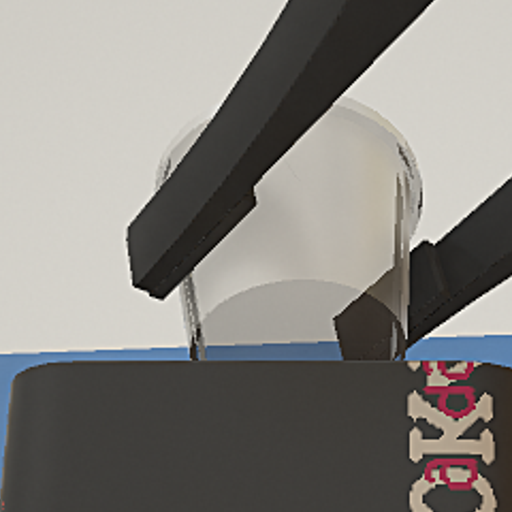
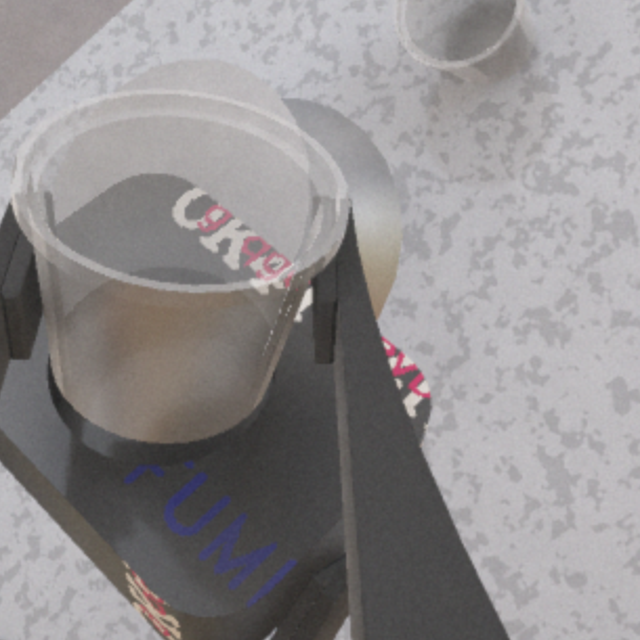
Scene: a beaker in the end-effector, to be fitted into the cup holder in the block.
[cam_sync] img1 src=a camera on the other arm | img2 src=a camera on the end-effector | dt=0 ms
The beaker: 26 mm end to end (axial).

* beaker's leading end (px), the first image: (299, 355)
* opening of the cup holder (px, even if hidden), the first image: (266, 429)
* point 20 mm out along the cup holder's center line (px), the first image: (270, 274)
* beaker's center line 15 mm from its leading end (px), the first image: (292, 260)
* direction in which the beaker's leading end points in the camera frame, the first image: [0.08, 0.84, -0.54]
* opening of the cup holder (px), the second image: (162, 359)
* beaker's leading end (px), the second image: (162, 358)
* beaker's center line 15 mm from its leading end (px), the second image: (174, 259)
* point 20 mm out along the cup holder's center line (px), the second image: (151, 266)
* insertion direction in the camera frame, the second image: [-0.03, 0.63, 0.78]
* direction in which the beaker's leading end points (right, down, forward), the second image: [-0.15, 0.79, 0.59]
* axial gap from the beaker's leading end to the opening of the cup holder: 8.2 mm
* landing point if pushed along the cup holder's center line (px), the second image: (167, 392)
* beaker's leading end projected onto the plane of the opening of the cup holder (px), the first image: (297, 421)
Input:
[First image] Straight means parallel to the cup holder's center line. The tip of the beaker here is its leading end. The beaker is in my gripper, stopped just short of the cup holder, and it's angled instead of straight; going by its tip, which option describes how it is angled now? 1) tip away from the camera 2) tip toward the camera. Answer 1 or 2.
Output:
2
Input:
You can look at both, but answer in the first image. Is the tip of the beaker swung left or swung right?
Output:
It's swung right.
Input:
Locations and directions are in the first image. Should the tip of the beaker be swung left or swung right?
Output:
It should be swung left.
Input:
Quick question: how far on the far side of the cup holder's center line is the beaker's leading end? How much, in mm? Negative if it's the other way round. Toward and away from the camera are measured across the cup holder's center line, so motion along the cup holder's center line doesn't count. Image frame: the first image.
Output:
-2.9
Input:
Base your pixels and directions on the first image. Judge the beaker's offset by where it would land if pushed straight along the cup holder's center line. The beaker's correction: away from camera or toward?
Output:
Away from the camera.
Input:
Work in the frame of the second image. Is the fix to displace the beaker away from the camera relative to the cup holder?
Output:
Yes
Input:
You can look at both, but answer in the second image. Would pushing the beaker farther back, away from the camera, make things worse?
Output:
No
